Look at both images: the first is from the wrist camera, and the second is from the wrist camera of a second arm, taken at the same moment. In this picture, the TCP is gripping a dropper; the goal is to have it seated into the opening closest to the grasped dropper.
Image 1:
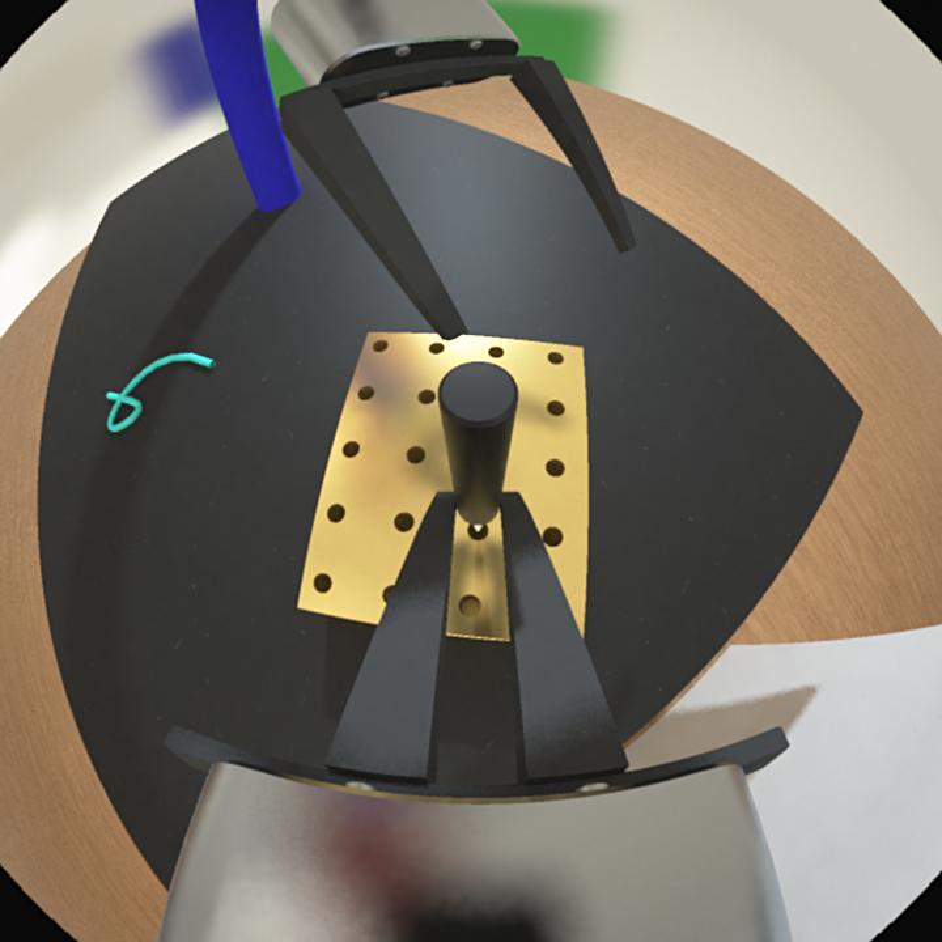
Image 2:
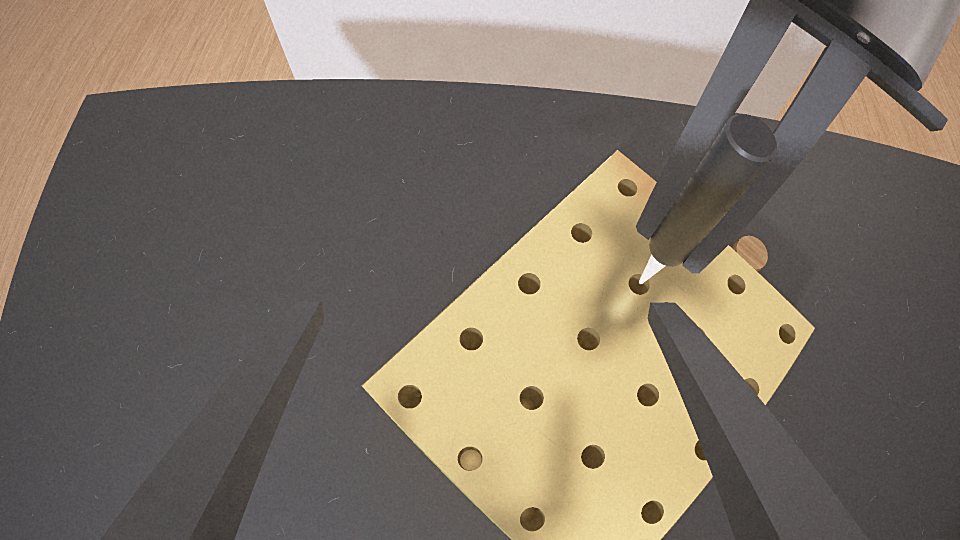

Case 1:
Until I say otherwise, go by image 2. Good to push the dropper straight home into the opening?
Yes. It's lined up and straight, so guide it straight in.
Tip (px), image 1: [478, 529]
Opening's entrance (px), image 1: [478, 530]
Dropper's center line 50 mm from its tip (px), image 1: [478, 495]
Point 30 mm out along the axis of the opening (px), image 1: [478, 513]
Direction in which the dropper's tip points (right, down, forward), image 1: [0.01, 0.39, 0.92]
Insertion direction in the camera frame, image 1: [0.01, 0.39, 0.92]
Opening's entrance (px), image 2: [639, 284]
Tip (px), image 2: [641, 281]
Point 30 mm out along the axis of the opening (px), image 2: [659, 259]
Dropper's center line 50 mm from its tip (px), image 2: [677, 236]
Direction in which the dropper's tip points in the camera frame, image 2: [-0.01, 0.37, 0.93]
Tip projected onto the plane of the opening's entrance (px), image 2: [639, 284]
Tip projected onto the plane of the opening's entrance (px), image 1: [478, 530]
